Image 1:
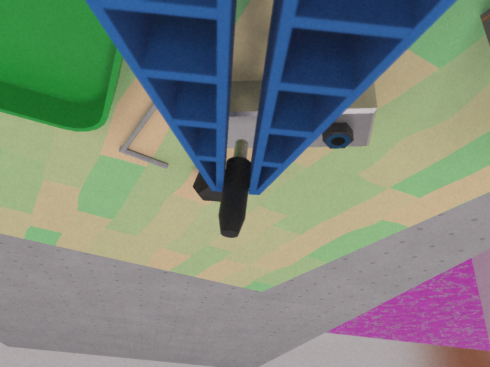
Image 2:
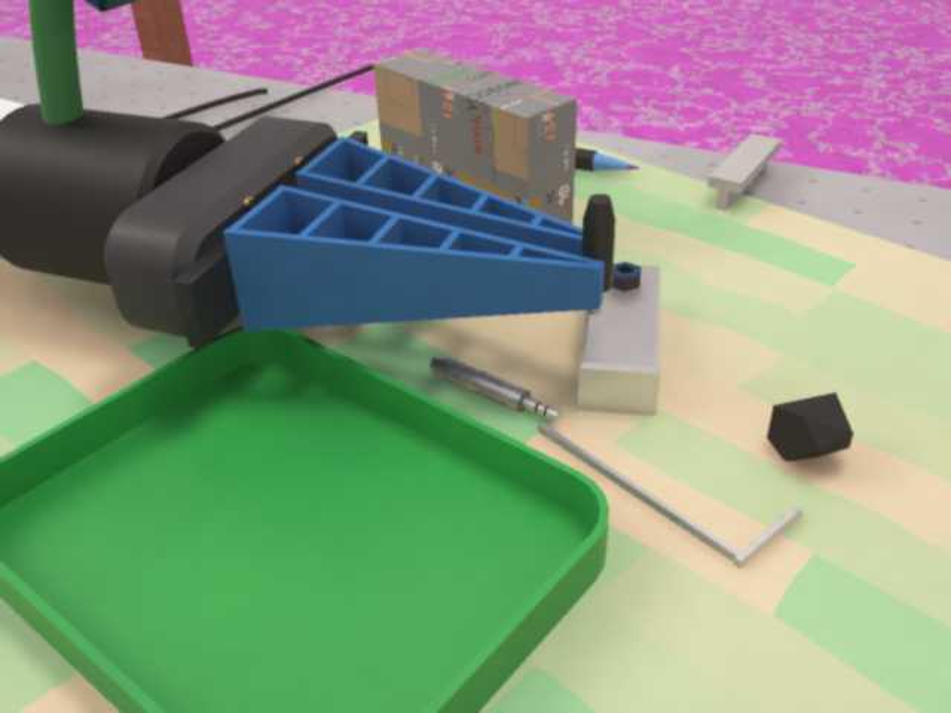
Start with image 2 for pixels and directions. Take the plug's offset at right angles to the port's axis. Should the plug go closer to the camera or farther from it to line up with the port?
Farther
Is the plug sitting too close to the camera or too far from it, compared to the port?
Too close
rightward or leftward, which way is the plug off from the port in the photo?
leftward
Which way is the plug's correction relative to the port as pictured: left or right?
Right
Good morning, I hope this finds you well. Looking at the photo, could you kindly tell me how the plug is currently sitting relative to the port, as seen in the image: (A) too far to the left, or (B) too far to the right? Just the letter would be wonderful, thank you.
A
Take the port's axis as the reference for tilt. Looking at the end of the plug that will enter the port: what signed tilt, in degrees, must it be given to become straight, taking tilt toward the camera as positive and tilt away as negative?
2°
